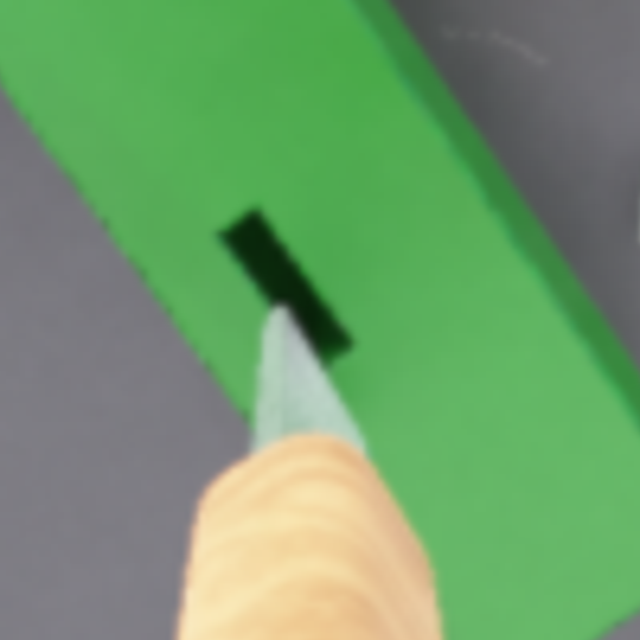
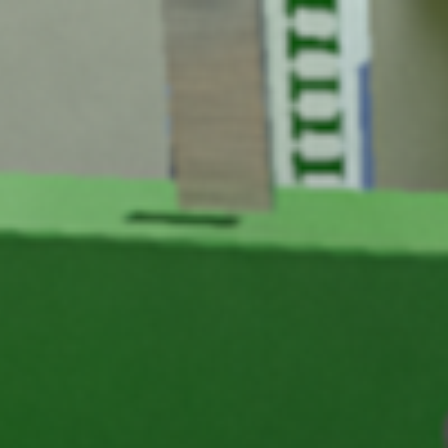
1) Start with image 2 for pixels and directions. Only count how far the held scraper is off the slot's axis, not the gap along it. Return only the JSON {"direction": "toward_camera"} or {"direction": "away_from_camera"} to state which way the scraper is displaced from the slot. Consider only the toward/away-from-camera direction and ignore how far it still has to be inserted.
{"direction": "toward_camera"}
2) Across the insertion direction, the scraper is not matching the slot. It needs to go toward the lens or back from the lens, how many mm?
Back from the lens, 4.0 mm.
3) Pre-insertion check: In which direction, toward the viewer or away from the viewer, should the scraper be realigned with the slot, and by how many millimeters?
Away from the viewer, 4.0 mm
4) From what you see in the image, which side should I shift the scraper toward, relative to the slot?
The left
